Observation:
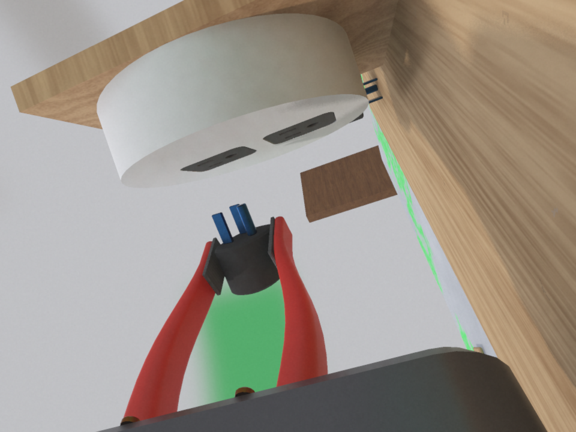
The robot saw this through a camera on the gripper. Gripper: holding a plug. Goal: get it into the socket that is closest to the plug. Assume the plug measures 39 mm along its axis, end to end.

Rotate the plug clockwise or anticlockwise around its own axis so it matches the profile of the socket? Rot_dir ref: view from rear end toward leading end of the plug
Clockwise

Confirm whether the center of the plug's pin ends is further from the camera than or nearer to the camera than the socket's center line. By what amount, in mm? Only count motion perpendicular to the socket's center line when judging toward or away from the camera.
Hard to tell from this view: probably between 4.0 mm nearer and 8.0 mm further. I'd look again from closer, or from another side.

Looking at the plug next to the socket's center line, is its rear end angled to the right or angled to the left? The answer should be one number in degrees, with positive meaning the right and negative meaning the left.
+3

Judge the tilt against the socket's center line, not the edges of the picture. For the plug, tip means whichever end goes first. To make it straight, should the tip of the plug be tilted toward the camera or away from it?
The tip should be tilted 7° away from the camera.

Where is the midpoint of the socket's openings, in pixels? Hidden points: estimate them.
[220, 160]

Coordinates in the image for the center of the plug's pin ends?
[232, 207]

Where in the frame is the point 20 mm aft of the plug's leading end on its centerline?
[247, 244]

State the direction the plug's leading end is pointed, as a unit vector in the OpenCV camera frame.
[-0.35, -0.92, -0.16]

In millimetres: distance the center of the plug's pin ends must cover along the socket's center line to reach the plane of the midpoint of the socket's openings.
22.9 mm

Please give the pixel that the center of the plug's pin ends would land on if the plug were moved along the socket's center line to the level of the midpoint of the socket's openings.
[217, 161]
